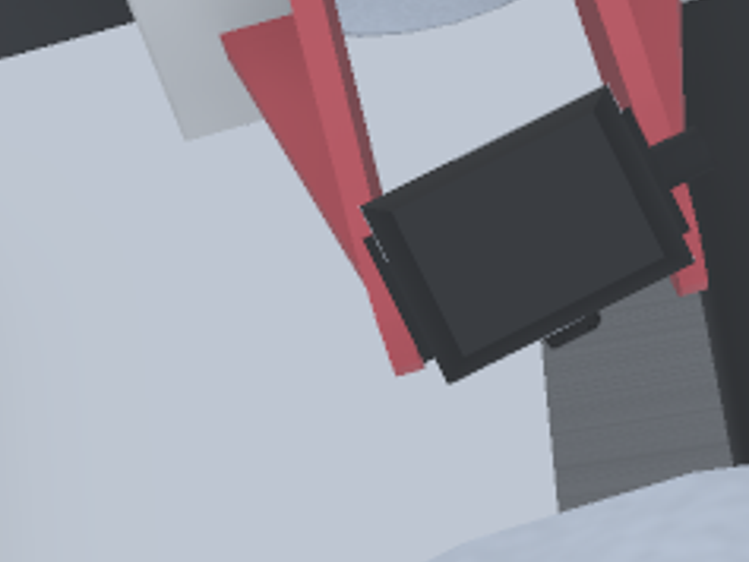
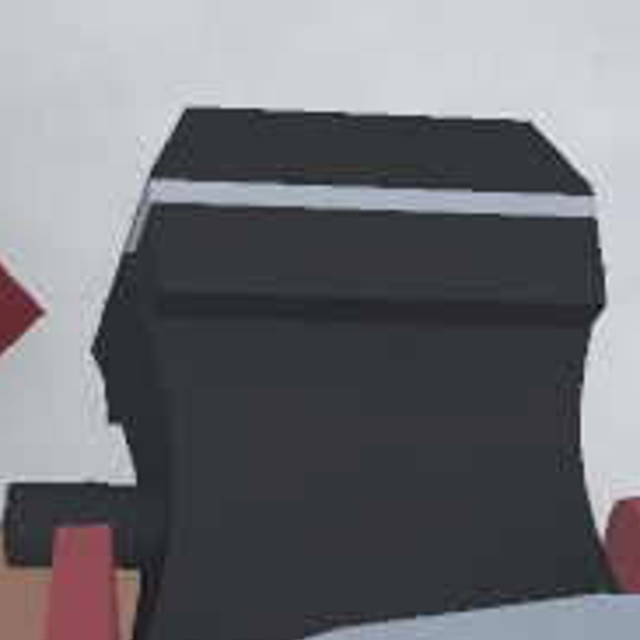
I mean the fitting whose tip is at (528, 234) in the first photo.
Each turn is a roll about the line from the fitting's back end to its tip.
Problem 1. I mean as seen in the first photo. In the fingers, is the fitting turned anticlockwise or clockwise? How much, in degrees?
11° anticlockwise
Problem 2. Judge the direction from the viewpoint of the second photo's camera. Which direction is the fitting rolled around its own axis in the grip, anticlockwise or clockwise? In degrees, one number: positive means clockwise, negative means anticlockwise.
+11
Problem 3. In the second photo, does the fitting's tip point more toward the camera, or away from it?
away
